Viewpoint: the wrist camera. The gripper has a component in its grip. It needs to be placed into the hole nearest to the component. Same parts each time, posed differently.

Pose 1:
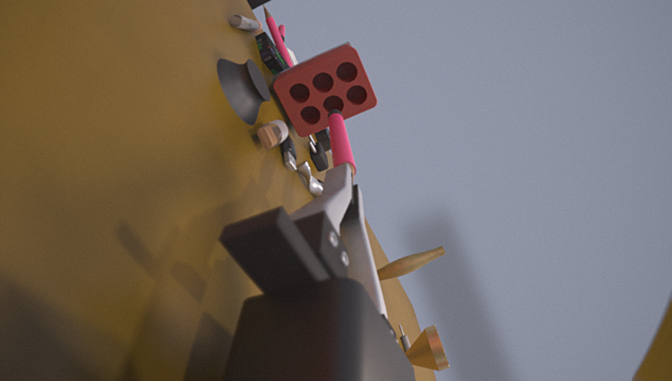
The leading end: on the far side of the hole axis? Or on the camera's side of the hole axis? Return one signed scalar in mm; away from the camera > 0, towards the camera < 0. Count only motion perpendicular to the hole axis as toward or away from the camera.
2
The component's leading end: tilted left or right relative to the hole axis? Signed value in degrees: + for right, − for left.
0.3
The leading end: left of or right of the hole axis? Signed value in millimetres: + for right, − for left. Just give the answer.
-1
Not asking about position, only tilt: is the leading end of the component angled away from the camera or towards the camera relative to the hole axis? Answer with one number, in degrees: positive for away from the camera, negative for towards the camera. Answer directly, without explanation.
0.3
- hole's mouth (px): [333, 105]
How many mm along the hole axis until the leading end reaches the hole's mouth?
Unclear from this far: probably 12 to 45 mm. A closer look would settle it.

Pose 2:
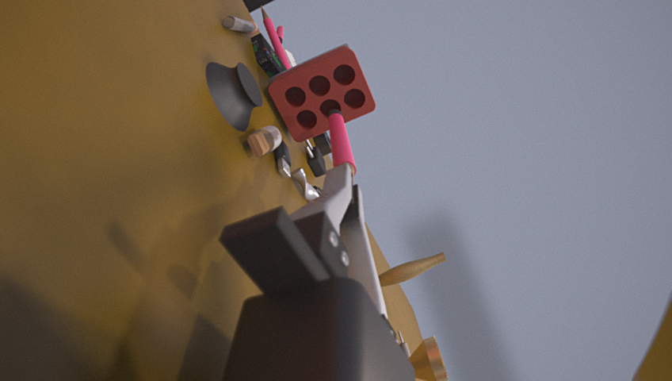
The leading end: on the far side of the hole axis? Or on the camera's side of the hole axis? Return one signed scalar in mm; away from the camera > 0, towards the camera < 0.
2
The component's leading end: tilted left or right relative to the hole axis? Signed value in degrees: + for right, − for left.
0.0
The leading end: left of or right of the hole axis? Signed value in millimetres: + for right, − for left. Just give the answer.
3
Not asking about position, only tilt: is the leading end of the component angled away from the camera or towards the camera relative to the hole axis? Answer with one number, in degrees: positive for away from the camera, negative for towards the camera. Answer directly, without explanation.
0.0
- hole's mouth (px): [330, 109]
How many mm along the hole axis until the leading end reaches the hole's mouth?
Unclear from this far: probably 1 to 32 mm. A closer look would settle it.

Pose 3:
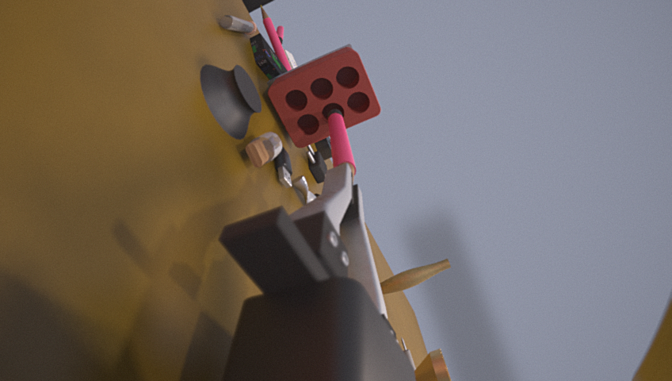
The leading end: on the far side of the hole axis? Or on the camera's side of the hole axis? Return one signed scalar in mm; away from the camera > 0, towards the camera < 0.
2
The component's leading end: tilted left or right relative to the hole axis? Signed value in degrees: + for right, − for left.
0.0
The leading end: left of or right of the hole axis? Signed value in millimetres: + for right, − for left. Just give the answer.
1
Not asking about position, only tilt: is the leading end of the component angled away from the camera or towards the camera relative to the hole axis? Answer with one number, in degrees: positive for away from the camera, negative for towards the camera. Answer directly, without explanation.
-0.1
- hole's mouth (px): [333, 113]
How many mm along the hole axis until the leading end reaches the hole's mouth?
Unclear from this far: probably 0 to 16 mm. A closer look would settle it.

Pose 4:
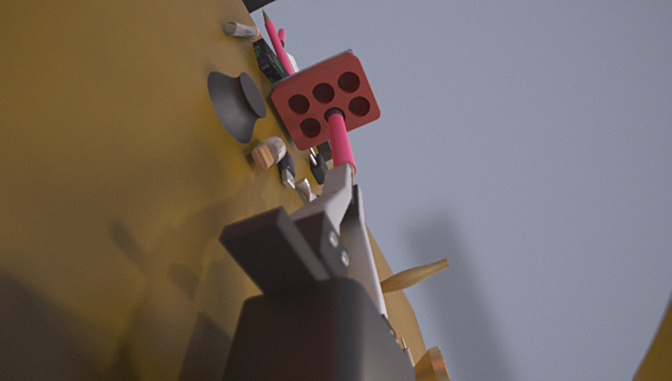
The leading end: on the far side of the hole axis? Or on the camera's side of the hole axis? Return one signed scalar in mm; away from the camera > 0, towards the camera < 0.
-4
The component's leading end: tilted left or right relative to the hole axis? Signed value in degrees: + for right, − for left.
0.0
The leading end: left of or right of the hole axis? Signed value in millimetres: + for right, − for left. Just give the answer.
1
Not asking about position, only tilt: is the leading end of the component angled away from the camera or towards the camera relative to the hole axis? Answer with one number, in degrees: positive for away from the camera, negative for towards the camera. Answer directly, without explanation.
0.2
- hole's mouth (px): [334, 117]
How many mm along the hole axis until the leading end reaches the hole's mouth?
Unclear from this far: probably 0 to 24 mm. A closer look would settle it.

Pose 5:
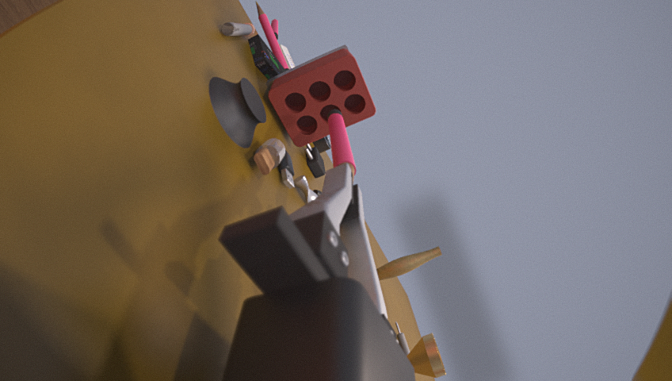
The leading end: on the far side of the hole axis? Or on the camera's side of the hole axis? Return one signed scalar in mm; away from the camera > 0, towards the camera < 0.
-4
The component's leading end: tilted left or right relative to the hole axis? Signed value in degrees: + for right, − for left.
0.9
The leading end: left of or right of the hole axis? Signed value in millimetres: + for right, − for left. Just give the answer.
4
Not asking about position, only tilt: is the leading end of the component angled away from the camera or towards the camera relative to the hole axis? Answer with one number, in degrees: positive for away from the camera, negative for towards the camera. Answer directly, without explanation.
3.5
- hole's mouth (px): [330, 114]
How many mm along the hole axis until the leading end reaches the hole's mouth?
Unclear from this far: probably 0 to 31 mm. A closer look would settle it.
